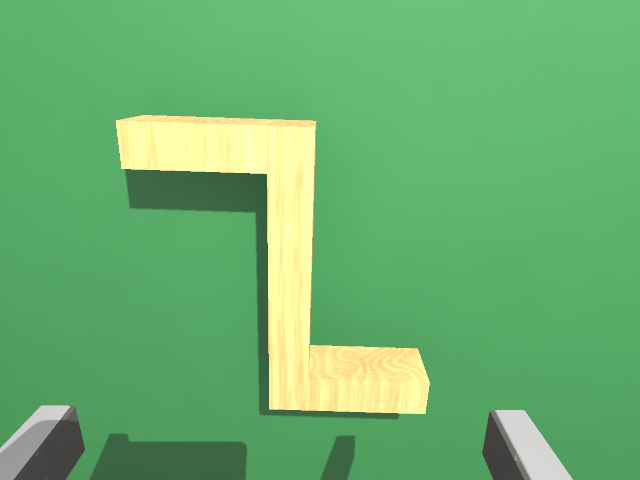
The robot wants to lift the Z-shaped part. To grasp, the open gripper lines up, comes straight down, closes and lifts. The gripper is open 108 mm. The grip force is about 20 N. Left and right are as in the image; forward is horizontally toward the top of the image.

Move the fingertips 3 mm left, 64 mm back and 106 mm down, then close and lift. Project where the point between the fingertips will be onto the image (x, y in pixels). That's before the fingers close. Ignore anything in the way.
(297, 376)

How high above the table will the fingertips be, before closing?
10 mm

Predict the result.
A finger hits the Z-shaped part on the way in.

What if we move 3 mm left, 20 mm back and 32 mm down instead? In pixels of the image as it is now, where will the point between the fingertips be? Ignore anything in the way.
(284, 405)

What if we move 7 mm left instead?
(256, 429)

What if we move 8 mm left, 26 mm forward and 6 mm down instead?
(251, 333)
